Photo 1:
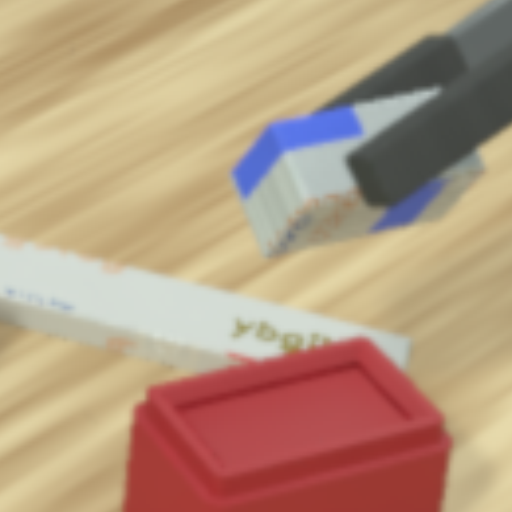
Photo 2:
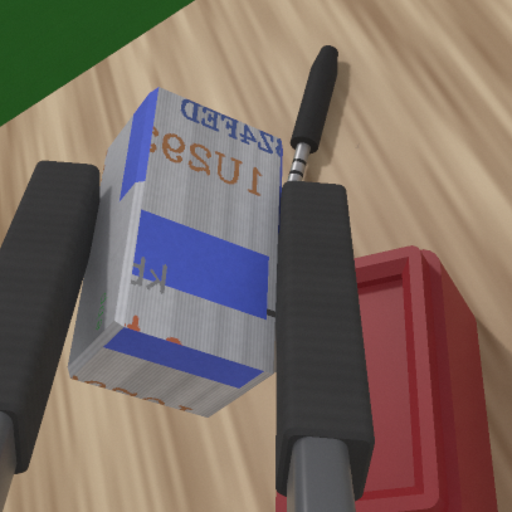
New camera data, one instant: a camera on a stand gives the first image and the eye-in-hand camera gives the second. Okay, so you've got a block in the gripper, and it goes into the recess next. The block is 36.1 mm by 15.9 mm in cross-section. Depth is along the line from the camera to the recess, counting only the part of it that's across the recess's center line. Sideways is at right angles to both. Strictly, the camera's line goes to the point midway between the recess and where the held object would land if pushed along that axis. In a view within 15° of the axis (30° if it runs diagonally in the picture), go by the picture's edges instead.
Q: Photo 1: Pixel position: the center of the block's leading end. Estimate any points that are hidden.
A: (333, 199)
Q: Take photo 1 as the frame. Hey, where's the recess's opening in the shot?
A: (295, 403)
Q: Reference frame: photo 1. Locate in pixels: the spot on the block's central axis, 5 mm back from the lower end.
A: (344, 186)
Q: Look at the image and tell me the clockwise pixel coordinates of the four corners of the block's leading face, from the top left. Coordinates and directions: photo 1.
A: (233, 180), (400, 145), (432, 218), (264, 255)
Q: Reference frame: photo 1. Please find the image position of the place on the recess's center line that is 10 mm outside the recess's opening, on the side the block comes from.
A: (301, 356)
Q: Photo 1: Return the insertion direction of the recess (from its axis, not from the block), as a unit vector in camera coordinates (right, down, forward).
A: [-0.05, 0.92, 0.39]
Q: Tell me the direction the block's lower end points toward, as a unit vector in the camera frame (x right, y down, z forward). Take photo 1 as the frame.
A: [-0.26, 0.58, 0.77]
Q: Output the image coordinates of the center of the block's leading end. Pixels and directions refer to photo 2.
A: (251, 274)
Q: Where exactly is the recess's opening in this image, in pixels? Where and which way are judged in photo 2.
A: (351, 375)
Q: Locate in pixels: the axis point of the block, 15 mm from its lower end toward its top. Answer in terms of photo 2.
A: (152, 239)
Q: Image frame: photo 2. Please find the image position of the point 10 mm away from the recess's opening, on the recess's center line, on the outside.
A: (327, 349)
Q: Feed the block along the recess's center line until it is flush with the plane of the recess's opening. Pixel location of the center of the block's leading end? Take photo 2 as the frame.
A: (362, 396)
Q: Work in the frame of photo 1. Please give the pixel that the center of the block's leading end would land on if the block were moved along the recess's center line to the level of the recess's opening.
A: (308, 392)
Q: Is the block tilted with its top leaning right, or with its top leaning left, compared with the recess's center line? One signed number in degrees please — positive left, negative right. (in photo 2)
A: 25.2
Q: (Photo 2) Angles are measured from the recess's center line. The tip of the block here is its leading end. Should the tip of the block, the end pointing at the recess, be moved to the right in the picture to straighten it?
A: No
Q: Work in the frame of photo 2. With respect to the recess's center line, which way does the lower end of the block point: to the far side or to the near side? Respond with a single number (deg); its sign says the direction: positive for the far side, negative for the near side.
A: -20.3
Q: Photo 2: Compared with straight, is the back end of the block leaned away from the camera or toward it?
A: Away from the camera
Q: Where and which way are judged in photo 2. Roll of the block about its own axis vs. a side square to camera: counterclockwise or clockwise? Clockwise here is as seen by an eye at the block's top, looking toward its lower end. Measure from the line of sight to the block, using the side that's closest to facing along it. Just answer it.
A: Counterclockwise
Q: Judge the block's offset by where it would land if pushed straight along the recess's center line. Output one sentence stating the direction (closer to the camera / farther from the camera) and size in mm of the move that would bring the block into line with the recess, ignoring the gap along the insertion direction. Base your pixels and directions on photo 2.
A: Move it 4.4 mm farther from the camera.
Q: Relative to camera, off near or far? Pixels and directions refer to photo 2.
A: Near
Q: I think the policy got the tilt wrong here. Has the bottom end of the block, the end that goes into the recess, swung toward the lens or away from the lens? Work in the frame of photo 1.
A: away
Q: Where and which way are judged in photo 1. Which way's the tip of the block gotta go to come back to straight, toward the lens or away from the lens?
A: Toward
